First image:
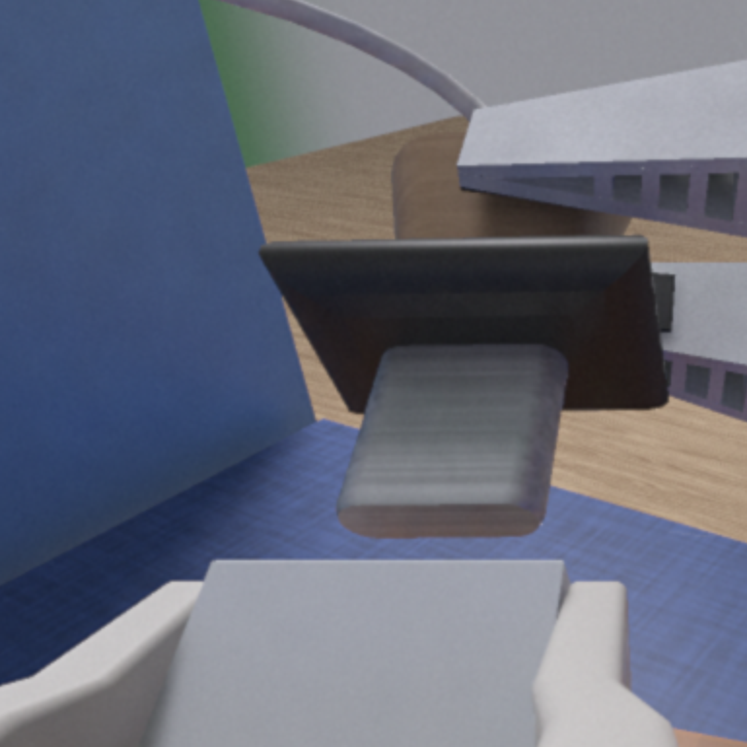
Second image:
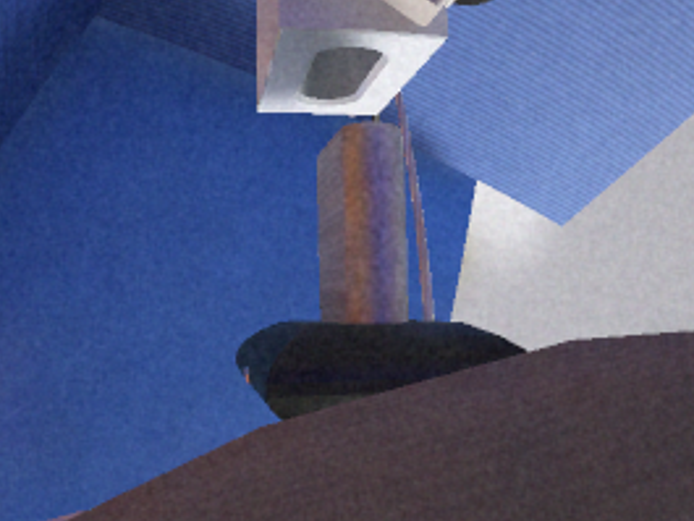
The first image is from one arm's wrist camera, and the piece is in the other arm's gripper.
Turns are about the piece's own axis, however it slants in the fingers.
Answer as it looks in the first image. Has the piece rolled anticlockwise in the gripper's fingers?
Yes
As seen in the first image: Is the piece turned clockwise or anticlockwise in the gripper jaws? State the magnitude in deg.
8° anticlockwise
